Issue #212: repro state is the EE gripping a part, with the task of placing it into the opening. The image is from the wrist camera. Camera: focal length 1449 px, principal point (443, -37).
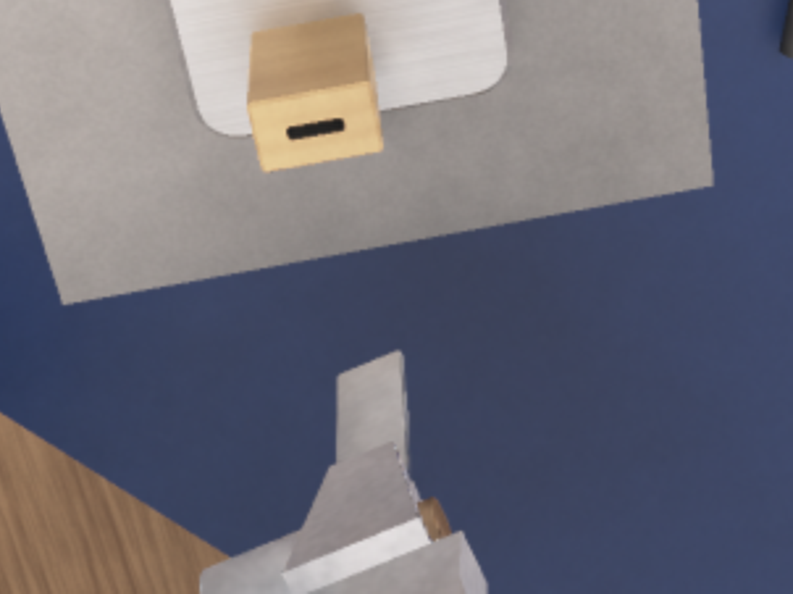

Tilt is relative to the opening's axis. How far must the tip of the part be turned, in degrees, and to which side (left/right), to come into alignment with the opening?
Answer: 2 degrees, left
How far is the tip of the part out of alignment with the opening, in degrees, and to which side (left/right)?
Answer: 2 degrees, right
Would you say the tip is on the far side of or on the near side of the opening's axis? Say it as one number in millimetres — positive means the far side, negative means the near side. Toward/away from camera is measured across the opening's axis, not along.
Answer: -4.8
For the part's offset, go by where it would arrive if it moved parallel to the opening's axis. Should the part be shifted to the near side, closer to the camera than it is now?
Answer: No
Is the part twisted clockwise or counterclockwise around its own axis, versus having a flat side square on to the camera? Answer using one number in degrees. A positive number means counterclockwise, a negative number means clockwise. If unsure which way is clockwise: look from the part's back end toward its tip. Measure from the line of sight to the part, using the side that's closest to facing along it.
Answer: 22
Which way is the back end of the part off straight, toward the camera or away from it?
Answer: Toward the camera, by 10°.
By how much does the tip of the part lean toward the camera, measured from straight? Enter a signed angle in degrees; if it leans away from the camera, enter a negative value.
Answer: -10°
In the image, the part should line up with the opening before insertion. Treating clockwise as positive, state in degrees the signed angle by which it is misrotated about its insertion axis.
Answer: -13°
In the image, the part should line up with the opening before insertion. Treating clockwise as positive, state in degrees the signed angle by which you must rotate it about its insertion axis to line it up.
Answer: +13°
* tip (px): (370, 366)
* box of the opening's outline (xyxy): [287, 118, 344, 139]
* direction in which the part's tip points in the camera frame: [-0.06, -0.24, 0.97]
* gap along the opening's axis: 45.8 mm
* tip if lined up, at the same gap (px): (324, 417)
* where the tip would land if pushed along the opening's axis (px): (349, 88)
